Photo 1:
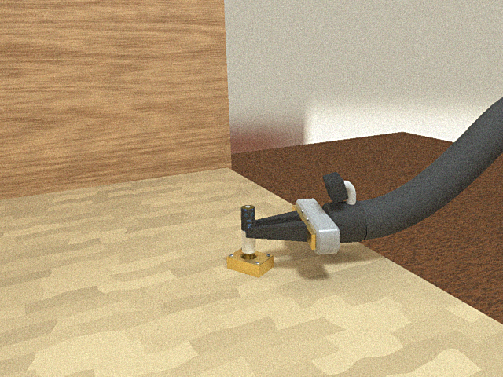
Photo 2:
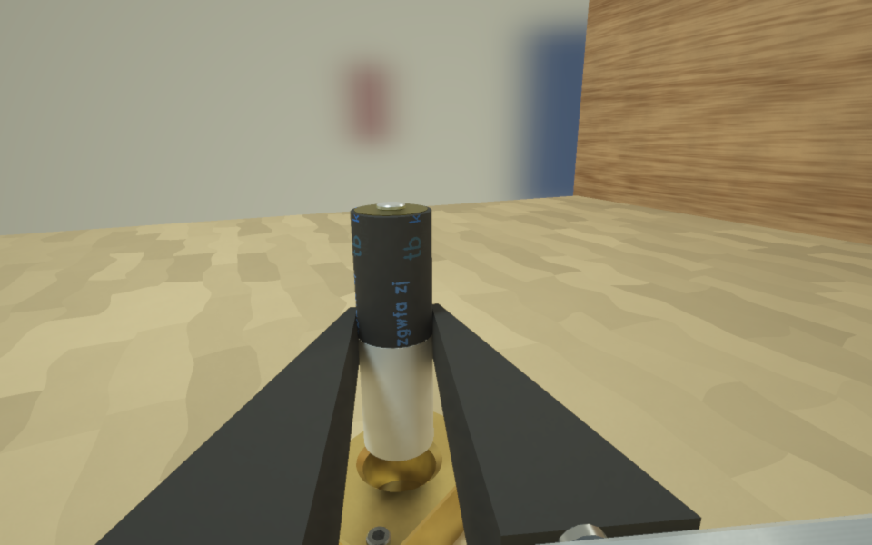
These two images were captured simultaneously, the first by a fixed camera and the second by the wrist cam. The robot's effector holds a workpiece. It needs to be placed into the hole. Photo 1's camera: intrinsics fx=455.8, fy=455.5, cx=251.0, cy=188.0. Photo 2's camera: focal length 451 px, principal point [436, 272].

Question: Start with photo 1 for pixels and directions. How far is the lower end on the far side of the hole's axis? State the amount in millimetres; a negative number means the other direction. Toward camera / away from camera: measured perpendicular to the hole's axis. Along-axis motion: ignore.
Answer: 0
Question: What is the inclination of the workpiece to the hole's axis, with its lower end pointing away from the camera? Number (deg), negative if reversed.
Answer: 0
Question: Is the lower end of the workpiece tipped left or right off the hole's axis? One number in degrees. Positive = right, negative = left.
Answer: -1
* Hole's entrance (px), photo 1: [248, 255]
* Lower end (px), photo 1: [248, 250]
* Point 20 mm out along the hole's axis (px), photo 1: [248, 243]
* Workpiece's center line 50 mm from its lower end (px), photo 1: [248, 219]
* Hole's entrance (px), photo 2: [399, 459]
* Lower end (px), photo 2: [399, 438]
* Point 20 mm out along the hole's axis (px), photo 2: [397, 403]
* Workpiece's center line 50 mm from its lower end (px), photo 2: [393, 282]
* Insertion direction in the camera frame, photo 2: [0.01, 0.96, 0.29]
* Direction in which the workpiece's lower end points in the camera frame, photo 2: [0.01, 0.95, 0.30]
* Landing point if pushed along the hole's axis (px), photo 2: [399, 460]
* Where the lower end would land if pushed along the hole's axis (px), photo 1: [249, 255]
